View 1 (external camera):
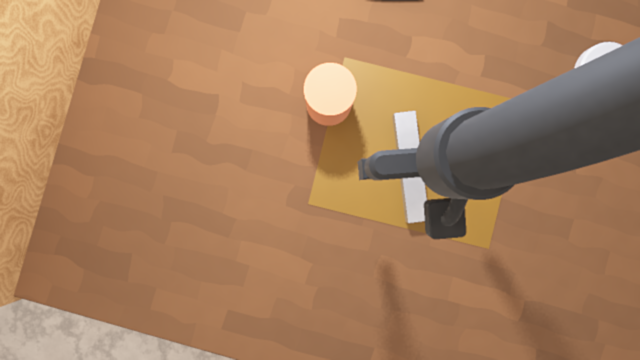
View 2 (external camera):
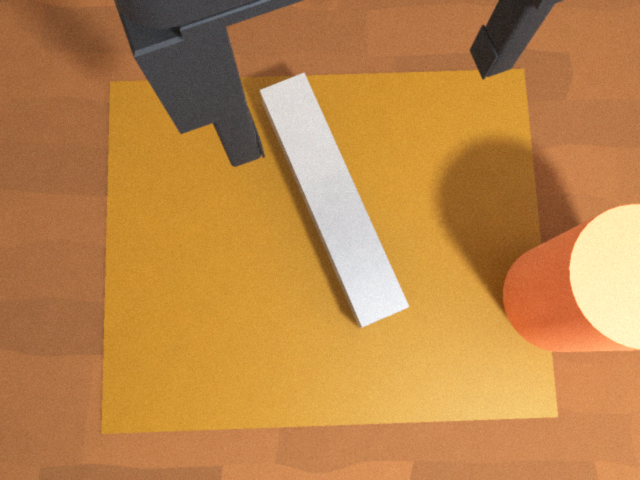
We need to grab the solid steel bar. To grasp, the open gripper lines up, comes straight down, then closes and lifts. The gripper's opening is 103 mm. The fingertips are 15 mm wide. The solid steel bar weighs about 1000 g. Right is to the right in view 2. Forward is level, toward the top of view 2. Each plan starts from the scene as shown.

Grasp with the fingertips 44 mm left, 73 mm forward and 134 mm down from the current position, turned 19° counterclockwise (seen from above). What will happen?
It slips out as the fingers close.

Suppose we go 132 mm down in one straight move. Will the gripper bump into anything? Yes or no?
No

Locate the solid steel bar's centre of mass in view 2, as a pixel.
(331, 199)

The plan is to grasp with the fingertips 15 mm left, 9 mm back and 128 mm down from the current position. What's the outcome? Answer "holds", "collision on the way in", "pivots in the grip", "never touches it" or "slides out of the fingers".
holds

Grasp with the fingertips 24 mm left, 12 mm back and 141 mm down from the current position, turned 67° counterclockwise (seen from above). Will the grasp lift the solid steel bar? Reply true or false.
false

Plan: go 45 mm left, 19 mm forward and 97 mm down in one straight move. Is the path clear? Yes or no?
Yes
